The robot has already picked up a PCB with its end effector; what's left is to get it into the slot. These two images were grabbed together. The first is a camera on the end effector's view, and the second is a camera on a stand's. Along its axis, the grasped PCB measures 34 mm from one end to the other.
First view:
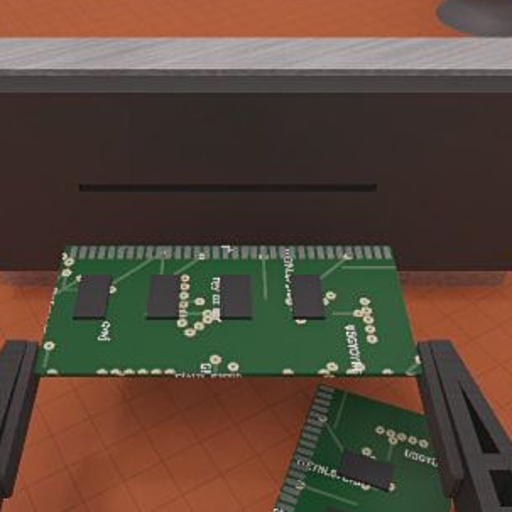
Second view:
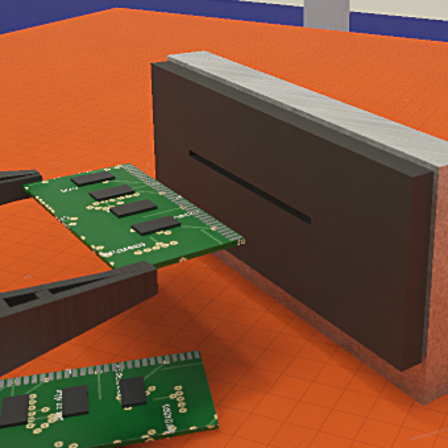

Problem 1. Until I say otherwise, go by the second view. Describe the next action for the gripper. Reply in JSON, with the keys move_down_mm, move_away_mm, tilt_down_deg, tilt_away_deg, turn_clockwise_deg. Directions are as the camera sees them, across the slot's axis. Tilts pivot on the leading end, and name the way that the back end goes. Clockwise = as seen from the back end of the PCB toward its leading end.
{"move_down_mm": 0.0, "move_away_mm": 0.1, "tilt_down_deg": 0, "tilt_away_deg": 0, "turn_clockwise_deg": 0}
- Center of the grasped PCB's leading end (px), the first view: [228, 248]
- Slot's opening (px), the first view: [227, 188]
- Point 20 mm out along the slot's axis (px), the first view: [227, 244]
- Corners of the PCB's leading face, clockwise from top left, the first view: [72, 245], [384, 245], [383, 250], [73, 250]
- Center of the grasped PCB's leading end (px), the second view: [181, 198]
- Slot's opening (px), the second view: [243, 183]
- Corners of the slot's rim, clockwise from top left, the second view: [189, 149], [309, 217], [309, 225], [189, 156]
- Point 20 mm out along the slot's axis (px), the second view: [185, 198]
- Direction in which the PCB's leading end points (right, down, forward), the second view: [0.76, -0.17, 0.62]
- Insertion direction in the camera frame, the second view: [0.76, -0.17, 0.62]
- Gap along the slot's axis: 21.1 mm
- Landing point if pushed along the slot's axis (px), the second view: [244, 183]
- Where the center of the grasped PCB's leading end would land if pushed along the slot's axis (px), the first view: [228, 188]
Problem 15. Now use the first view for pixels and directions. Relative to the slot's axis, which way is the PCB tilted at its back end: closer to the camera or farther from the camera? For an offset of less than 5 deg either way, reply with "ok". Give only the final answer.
ok
